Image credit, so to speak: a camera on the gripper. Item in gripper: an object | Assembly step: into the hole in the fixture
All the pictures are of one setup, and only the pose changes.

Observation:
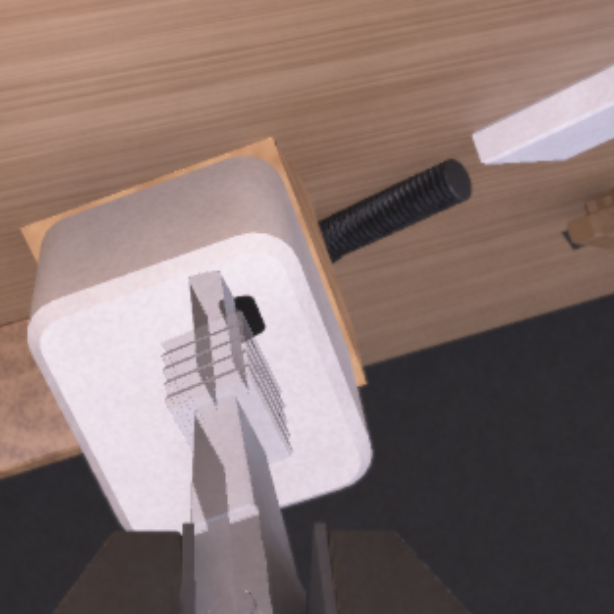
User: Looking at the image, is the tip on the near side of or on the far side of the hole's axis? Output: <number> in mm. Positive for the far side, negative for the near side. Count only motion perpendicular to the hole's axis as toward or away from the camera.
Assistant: -9.5
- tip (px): (212, 291)
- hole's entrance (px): (242, 317)
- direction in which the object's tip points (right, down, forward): [-0.05, -0.51, 0.86]
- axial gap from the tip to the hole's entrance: 9.7 mm

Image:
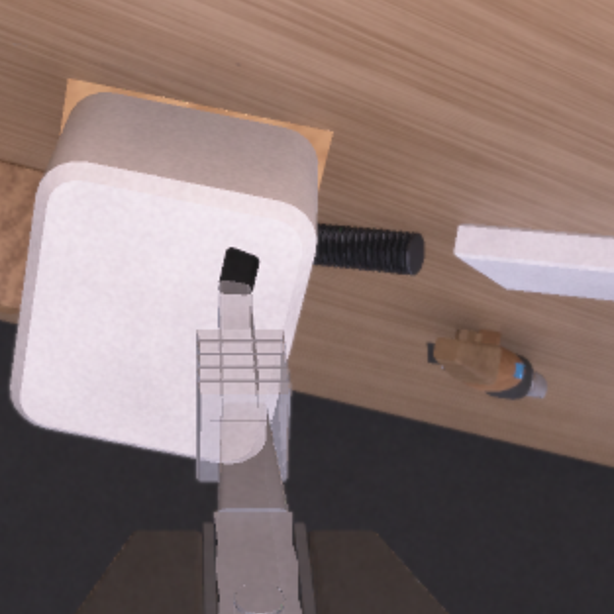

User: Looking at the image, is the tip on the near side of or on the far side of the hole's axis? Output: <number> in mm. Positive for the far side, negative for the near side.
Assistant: -4.5
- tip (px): (234, 302)
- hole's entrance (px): (239, 273)
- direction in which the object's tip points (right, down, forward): [0.00, -0.49, 0.87]
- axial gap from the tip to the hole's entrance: 15.1 mm

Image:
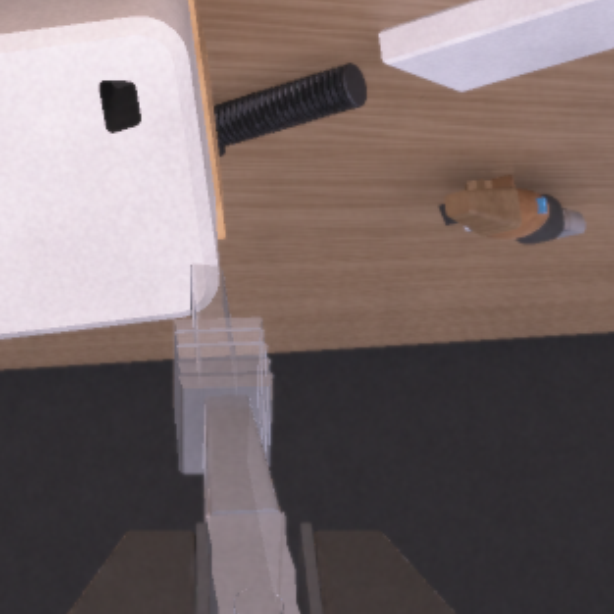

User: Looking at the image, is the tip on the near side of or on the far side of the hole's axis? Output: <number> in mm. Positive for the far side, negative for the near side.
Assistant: 13.9
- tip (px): (206, 285)
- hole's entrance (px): (120, 105)
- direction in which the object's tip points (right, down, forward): [-0.06, -0.53, 0.85]
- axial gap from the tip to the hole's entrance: 18.4 mm

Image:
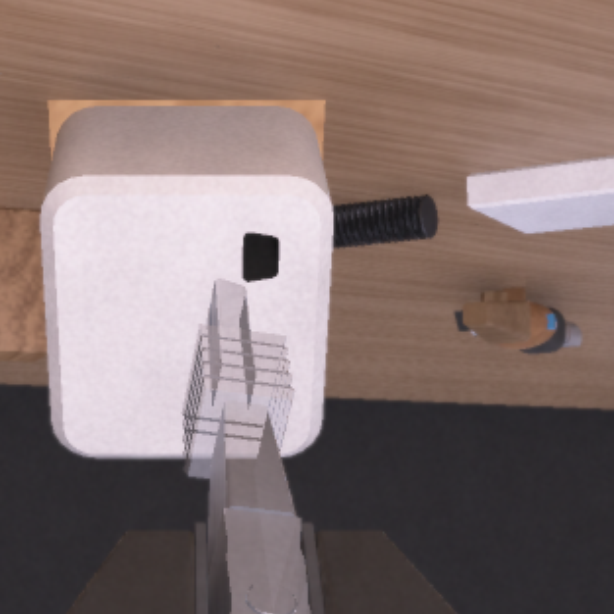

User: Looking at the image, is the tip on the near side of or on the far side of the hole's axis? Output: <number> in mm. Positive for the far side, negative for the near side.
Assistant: -0.7
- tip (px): (226, 301)
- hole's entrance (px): (260, 257)
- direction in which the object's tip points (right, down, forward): [-0.02, -0.49, 0.87]
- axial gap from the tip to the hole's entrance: 11.6 mm

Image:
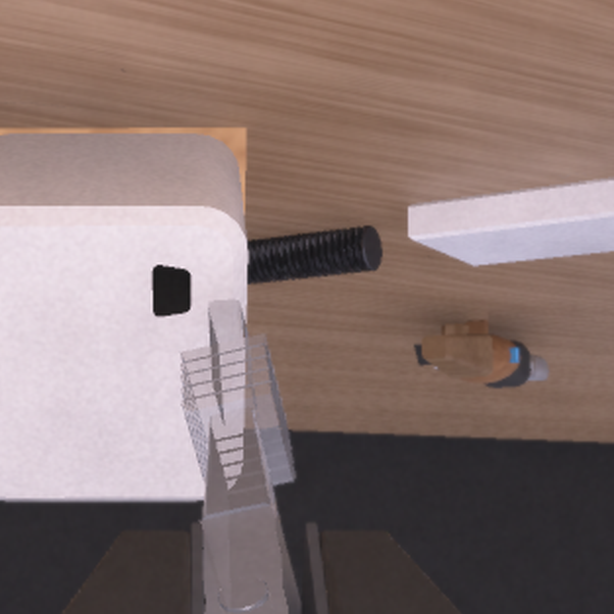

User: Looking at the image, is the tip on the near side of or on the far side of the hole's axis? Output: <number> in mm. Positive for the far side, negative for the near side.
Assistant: 2.3
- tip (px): (228, 319)
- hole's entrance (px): (171, 291)
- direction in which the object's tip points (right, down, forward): [-0.01, -0.44, 0.90]
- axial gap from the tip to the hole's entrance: 3.0 mm

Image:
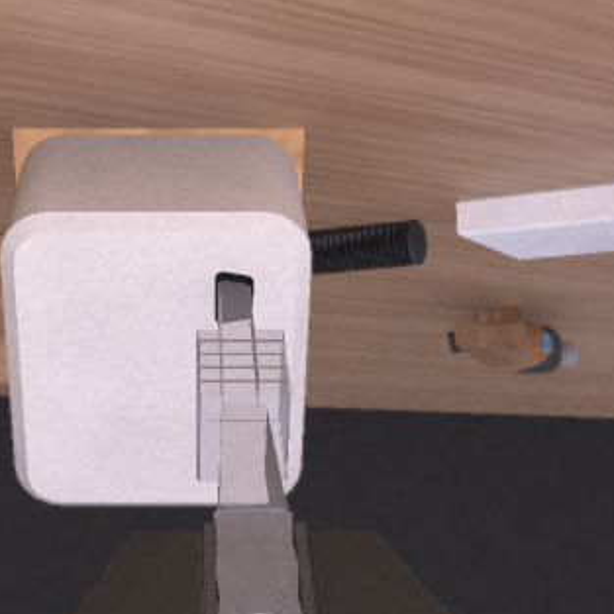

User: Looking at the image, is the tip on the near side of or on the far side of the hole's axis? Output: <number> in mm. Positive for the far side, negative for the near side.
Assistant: 0.0
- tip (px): (234, 302)
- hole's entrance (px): (234, 297)
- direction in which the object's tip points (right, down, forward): [0.00, -0.49, 0.87]
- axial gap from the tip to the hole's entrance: 1.1 mm

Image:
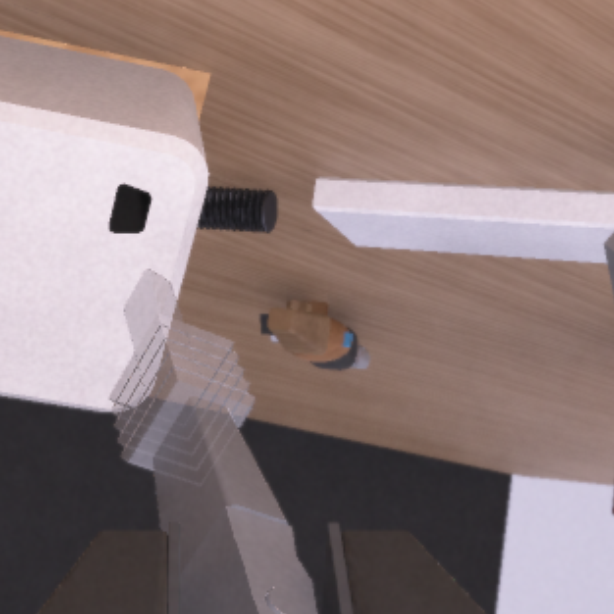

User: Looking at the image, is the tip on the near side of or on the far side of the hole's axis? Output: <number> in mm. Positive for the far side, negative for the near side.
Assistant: 2.4
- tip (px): (148, 293)
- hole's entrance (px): (130, 210)
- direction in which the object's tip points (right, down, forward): [-0.17, -0.51, 0.85]
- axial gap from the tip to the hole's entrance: 16.6 mm

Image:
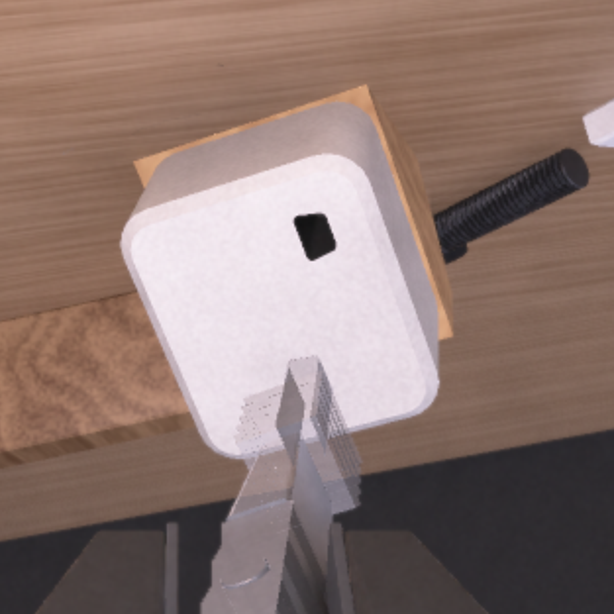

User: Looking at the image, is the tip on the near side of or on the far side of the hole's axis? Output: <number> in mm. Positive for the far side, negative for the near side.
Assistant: 6.1
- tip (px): (311, 378)
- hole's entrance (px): (315, 235)
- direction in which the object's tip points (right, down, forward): [0.14, -0.30, 0.94]
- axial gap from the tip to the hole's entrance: 27.7 mm
